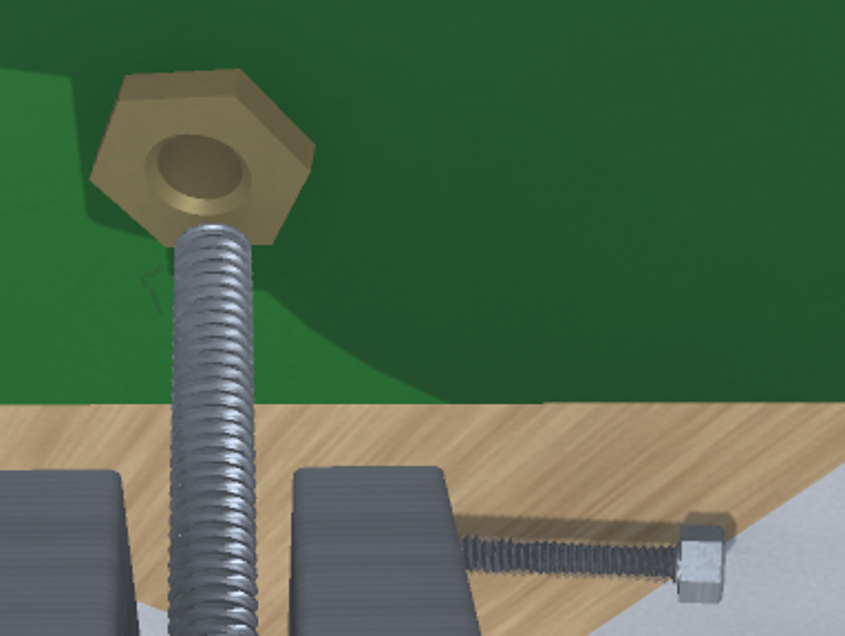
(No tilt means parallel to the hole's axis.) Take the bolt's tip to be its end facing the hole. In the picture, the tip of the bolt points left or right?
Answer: left
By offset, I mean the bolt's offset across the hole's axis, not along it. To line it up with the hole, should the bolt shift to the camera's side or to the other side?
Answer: the camera's side
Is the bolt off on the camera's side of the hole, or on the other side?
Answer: the other side
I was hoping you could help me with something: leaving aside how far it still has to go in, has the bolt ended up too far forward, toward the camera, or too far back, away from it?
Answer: back
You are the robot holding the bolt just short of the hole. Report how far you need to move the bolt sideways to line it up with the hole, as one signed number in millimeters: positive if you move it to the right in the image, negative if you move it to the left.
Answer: -2 mm
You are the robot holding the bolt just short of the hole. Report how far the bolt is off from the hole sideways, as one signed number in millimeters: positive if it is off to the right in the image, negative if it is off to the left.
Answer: +2 mm
